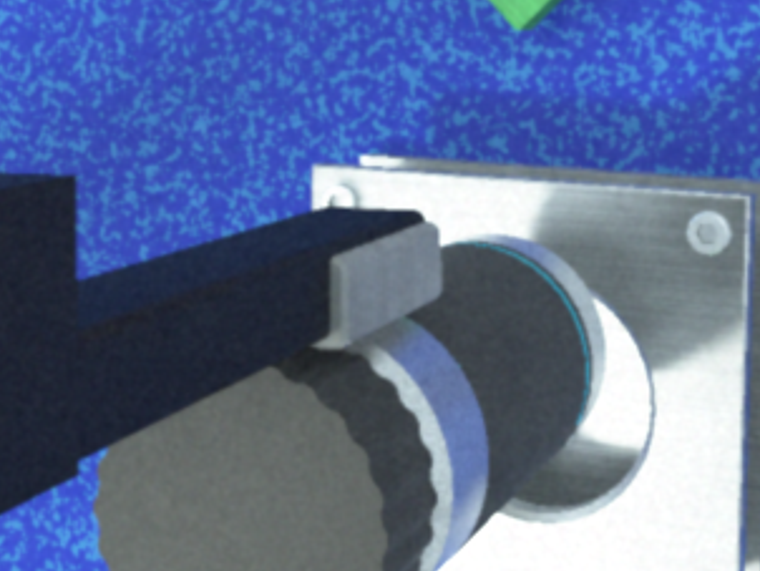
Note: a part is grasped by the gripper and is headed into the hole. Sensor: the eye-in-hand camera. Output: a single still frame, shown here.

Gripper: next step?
Tilt the part's tail end 2 deg left, pivoting on its leading end. Shift the part 11.4 mm down in the image. Then push it straight in.
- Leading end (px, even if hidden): (500, 344)
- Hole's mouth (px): (533, 397)
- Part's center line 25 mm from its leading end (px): (434, 389)
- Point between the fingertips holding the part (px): (376, 442)
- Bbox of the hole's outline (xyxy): [426, 279, 646, 516]
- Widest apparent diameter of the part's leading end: 202 px
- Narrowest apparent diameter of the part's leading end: 183 px
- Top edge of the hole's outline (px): (533, 279)
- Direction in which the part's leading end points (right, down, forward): [0.31, 0.00, 0.95]
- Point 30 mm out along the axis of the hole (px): (455, 451)
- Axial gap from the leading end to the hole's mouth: 16.8 mm
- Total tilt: 2 deg
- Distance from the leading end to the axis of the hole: 11.5 mm
